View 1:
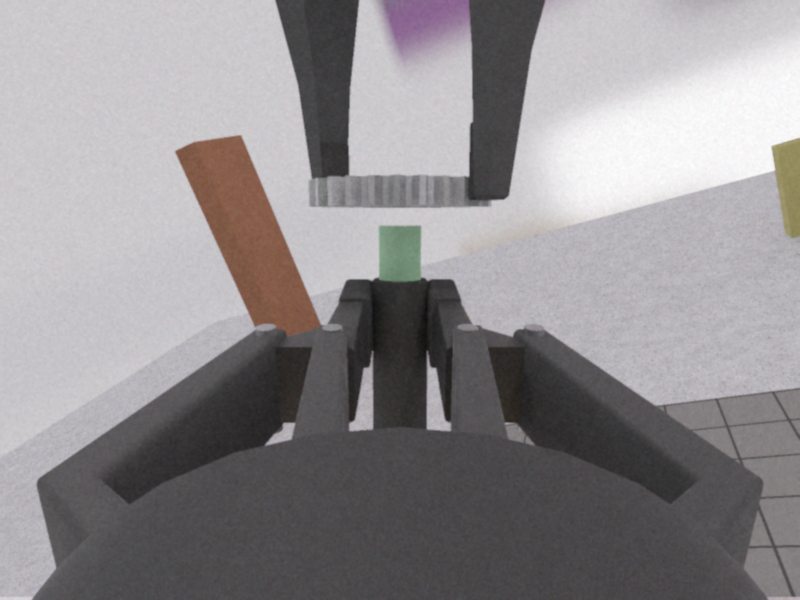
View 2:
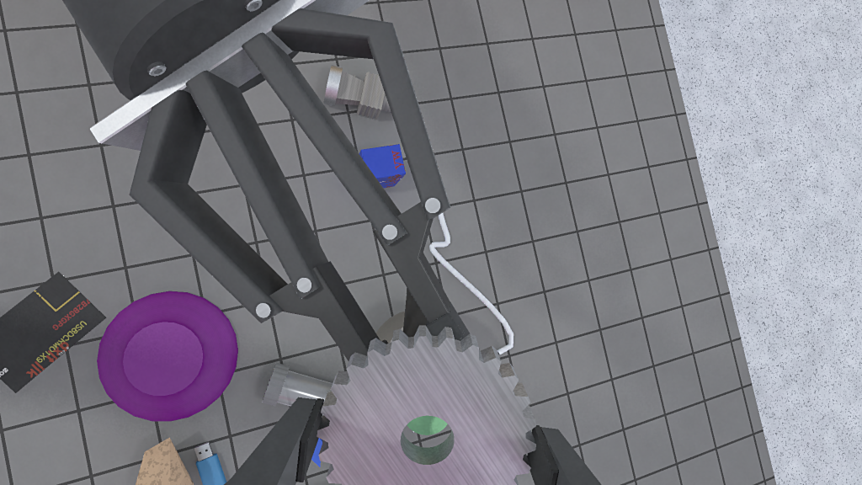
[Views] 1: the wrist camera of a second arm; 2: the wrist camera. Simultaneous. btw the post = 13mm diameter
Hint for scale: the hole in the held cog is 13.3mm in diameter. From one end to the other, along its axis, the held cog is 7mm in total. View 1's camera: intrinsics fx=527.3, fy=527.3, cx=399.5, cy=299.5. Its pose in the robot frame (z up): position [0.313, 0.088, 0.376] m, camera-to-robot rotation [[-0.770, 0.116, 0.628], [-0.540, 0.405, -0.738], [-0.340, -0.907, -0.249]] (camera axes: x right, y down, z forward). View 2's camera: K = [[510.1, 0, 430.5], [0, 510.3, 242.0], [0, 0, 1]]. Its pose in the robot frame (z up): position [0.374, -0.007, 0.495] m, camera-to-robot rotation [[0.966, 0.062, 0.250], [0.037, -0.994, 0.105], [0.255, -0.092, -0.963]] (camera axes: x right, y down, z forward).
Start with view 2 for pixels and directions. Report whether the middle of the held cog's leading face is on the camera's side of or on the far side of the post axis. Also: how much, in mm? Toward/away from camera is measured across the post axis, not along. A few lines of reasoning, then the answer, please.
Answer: View 2: leading end at [426, 424], post at [427, 413]
View 1: leading end at [400, 206], post at [399, 225]
Let g be the gap along the axis, d the offset away from view 2's camera, and s the offset to the right in view 2
s ≈ -0.1 mm
In view 2 it looks 2.7 mm out along the axis: 0.48 g + 0.88 d = 2.7
In view 1 it looks 5.7 mm out along the axis: 1.0 g + 0.02 d + 0.01 s = 5.7
Solving: g = 5.7 mm, d = 0.0 mm
=> 0.0 mm
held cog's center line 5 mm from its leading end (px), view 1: [400, 189]
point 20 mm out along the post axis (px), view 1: [399, 157]
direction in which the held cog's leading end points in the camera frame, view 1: [0.00, 0.99, 0.16]
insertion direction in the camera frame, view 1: [0.00, 0.99, 0.16]
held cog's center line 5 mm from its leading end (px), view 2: [427, 434]
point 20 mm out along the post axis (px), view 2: [428, 457]
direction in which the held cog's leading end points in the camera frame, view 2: [-0.02, -0.18, 0.98]
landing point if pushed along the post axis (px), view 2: [426, 413]
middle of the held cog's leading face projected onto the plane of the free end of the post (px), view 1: [400, 225]
